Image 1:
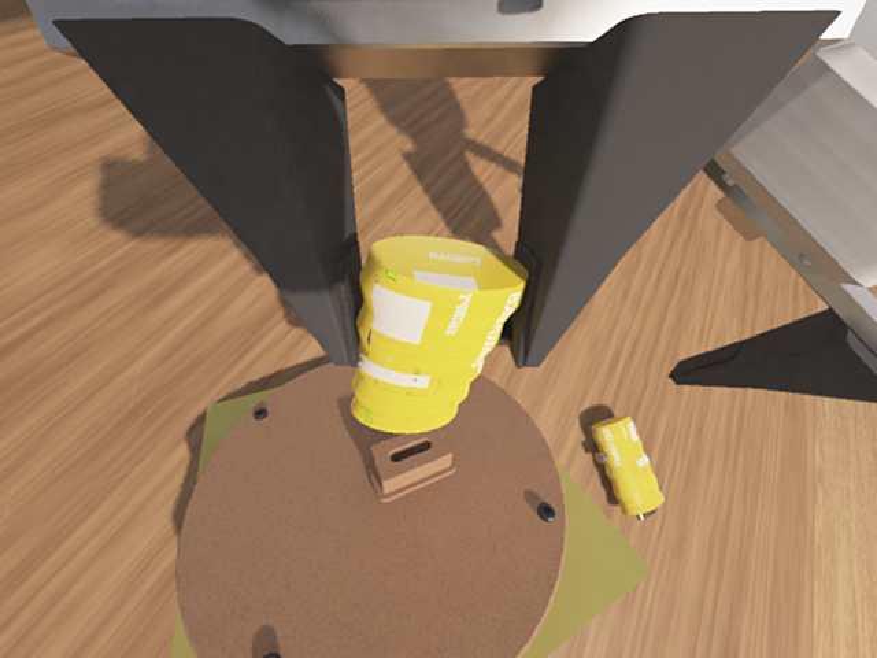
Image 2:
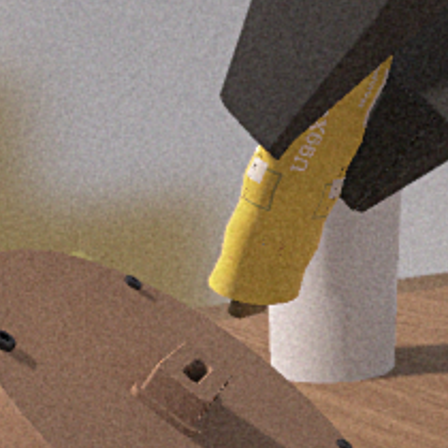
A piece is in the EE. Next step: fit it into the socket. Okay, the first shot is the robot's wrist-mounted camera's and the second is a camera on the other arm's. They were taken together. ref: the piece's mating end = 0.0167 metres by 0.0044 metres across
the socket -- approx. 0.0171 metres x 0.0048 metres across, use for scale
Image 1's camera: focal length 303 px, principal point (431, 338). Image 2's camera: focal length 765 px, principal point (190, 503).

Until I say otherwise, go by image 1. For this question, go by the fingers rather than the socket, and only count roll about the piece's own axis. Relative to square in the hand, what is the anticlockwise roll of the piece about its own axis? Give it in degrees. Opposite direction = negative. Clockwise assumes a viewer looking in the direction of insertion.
+9
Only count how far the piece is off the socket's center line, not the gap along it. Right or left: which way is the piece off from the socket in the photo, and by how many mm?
Left, 3 mm
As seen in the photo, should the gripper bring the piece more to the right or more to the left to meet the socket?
It should bring it more to the right.
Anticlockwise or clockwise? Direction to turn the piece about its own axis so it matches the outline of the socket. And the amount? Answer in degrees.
16° anticlockwise
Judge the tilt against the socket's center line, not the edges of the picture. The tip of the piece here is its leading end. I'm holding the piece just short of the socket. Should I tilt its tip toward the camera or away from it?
Toward the camera.
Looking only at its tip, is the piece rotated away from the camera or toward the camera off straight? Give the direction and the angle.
Away from the camera, 12°
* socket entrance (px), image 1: (411, 449)
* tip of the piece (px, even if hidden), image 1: (402, 416)
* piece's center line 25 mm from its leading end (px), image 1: (416, 375)
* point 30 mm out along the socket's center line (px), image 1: (410, 396)
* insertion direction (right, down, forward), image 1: [-0.04, 0.81, 0.59]
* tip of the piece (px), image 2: (246, 311)
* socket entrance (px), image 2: (197, 370)
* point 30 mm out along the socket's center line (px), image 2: (263, 277)
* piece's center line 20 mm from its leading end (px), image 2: (274, 236)
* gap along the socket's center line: 20 mm
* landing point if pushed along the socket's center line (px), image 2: (204, 370)
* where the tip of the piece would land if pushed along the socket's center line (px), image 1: (403, 449)
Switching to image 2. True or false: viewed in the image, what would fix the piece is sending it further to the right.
False
